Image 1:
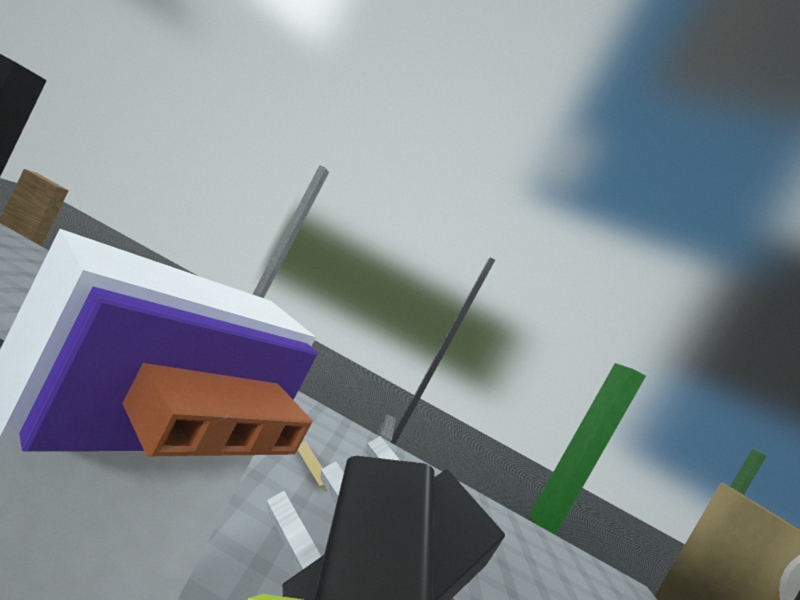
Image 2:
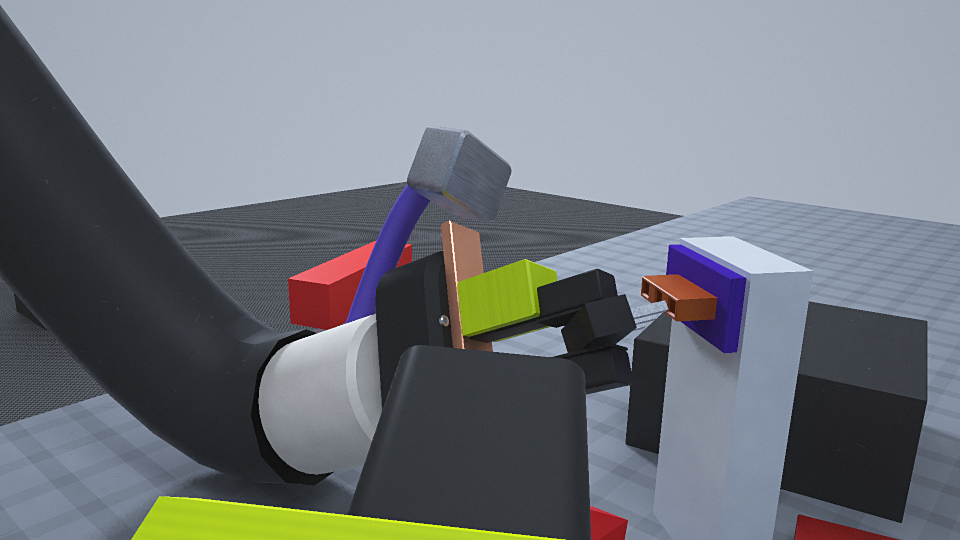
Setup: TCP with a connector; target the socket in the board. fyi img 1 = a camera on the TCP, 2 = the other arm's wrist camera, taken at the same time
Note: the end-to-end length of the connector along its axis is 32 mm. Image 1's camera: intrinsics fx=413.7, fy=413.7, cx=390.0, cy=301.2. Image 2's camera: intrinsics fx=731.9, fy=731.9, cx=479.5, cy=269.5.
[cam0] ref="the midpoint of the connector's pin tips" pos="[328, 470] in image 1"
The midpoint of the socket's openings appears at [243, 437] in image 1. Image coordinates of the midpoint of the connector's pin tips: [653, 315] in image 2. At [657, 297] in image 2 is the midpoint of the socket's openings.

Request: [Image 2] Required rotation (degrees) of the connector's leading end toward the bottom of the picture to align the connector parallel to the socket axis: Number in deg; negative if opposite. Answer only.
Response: 10
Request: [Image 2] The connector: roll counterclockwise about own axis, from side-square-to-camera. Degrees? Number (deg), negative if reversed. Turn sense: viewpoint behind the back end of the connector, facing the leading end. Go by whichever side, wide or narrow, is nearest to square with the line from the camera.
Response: 11
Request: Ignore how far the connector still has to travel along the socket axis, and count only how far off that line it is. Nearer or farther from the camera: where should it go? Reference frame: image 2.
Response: farther
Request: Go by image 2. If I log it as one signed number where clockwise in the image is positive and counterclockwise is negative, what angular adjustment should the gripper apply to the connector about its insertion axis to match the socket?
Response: 36°
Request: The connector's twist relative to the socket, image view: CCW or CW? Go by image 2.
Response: CCW
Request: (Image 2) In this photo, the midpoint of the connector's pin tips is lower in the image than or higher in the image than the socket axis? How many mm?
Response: 7 mm lower
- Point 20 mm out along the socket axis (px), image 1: [296, 508]
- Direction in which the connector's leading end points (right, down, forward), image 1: [-0.61, -0.54, 0.59]
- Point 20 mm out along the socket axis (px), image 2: [612, 300]
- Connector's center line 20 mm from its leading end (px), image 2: [606, 326]
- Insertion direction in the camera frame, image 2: [0.98, -0.04, 0.21]
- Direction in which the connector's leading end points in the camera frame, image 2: [0.96, -0.21, 0.21]
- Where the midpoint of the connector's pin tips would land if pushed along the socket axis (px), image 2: [676, 313]
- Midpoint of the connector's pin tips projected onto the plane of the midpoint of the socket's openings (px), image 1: [304, 442]
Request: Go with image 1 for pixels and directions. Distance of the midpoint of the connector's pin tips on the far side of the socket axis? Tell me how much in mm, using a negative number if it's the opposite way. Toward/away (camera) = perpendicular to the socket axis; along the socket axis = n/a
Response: 15
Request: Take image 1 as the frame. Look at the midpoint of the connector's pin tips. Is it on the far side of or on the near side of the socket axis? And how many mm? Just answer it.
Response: 15 mm to the far side
